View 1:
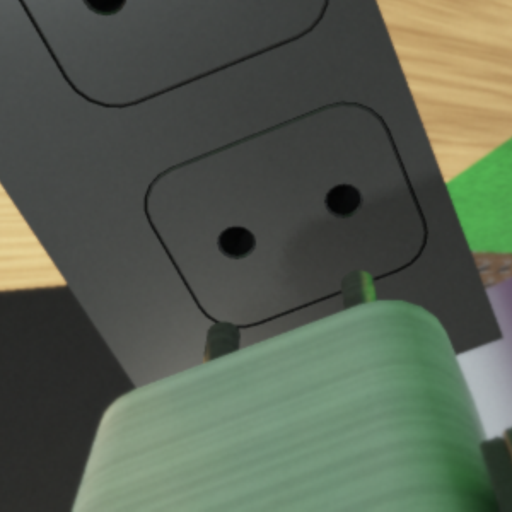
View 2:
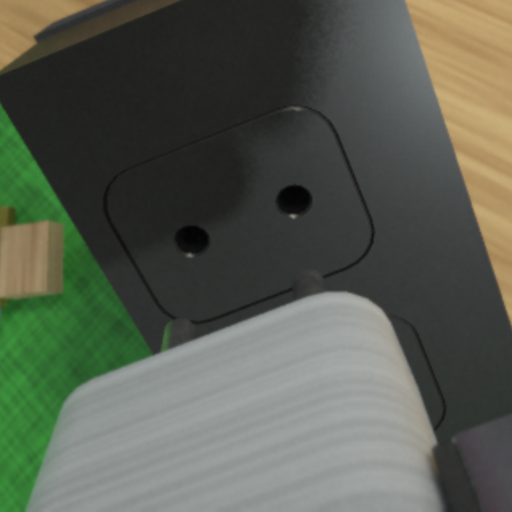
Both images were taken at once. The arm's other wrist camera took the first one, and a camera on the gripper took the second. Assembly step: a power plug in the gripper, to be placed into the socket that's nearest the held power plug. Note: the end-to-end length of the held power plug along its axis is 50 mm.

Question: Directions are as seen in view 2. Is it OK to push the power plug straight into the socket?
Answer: Yes. It's lined up and straight, so guide it straight in.

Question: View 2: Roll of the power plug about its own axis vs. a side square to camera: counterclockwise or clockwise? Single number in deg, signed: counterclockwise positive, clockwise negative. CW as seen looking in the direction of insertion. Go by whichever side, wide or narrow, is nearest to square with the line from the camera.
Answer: 23
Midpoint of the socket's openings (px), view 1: (290, 221)
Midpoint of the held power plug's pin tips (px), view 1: (290, 307)
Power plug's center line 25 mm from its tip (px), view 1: (292, 471)
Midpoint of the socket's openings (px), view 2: (242, 221)
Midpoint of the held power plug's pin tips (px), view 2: (243, 305)
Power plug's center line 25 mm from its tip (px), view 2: (244, 456)
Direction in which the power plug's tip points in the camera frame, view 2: [-0.09, -0.35, 0.93]
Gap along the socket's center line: 22.6 mm
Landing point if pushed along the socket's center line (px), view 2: (244, 223)
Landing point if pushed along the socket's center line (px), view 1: (288, 219)

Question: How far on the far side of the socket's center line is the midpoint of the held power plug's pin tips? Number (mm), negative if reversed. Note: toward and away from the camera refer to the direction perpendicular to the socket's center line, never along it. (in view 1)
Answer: -0.5

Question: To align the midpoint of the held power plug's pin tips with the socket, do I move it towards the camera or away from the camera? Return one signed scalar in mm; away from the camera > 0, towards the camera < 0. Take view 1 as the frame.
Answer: 0.5
